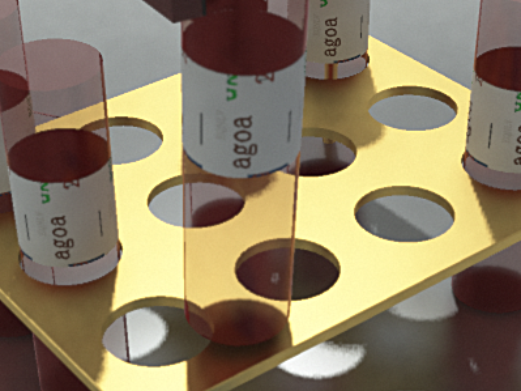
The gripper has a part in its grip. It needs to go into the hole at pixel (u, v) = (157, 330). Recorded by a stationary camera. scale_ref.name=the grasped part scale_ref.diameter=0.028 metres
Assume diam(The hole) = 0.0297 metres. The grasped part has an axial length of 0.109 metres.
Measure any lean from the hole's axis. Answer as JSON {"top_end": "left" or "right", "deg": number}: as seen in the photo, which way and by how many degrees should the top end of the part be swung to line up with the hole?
{"top_end": "left", "deg": 1.8}
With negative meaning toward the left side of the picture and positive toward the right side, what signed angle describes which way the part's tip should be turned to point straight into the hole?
+1.8°
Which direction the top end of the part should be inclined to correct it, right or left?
It should be inclined to the left.
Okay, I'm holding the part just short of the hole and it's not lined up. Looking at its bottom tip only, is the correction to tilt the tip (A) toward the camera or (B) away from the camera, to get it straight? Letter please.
A
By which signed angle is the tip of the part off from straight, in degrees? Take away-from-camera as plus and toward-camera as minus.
+4.4°
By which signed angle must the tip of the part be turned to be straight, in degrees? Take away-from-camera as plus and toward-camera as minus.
-4.4°
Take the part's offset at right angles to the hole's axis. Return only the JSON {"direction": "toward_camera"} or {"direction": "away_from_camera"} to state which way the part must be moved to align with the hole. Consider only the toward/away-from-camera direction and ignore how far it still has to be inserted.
{"direction": "toward_camera"}
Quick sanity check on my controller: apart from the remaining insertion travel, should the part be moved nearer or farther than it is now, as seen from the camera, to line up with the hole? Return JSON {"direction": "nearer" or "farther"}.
{"direction": "nearer"}
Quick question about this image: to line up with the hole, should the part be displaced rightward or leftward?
It should be displaced leftward.
